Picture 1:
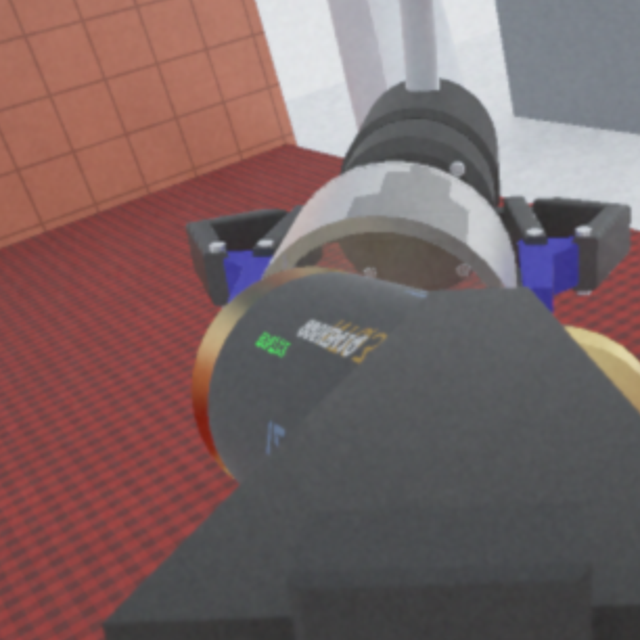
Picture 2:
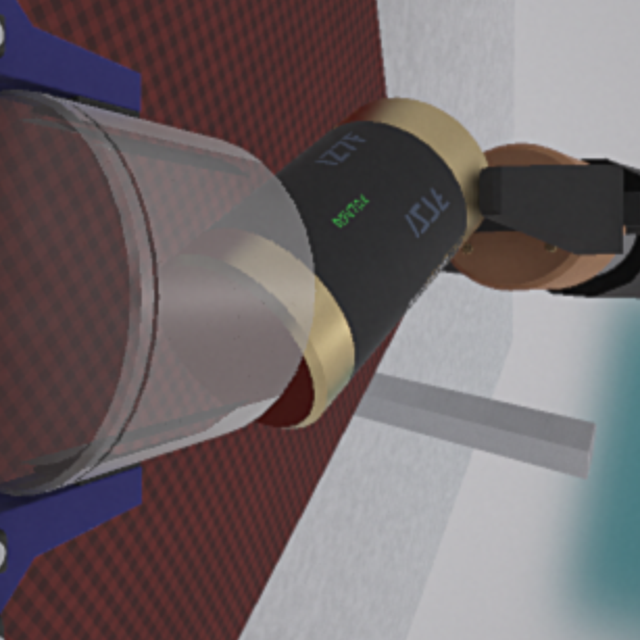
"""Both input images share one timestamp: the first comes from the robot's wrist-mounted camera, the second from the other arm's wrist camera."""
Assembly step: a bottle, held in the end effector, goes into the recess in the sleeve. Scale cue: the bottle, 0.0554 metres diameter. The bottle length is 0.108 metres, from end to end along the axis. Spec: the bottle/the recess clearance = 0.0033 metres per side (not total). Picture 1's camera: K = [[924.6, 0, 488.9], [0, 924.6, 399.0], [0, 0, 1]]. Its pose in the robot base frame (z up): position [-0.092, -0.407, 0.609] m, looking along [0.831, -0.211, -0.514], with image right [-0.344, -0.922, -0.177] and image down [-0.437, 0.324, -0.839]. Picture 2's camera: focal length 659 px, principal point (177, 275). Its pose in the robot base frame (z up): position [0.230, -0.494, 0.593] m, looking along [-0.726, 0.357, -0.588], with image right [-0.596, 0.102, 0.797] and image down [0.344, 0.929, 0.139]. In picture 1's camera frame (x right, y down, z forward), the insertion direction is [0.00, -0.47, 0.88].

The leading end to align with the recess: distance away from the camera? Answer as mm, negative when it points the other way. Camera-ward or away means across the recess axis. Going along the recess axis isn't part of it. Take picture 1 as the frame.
-5
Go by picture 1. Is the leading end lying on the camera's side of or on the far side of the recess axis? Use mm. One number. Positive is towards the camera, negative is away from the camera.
-5
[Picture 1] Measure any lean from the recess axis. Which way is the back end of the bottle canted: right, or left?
It's canted right.
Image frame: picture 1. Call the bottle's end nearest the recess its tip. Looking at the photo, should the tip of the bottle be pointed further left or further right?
It should be pointed further right.
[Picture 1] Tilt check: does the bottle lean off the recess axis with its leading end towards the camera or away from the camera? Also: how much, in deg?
away, 24°
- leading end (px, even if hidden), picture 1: (307, 383)
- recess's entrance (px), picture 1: (384, 349)
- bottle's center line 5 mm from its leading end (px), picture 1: (315, 387)
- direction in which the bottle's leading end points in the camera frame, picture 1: [-0.54, -0.21, 0.82]
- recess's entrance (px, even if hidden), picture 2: (180, 286)
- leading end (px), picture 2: (228, 349)
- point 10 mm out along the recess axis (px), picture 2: (206, 286)
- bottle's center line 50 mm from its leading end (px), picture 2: (333, 247)
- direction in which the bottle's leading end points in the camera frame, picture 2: [-0.66, 0.55, -0.52]
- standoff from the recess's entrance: 19 mm
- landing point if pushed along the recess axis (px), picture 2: (182, 356)
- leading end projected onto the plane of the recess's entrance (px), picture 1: (320, 350)
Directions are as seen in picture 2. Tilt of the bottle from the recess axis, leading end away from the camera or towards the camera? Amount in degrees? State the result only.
away, 16°
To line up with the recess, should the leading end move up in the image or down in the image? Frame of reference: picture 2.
up
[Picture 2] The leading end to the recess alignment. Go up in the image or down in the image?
up
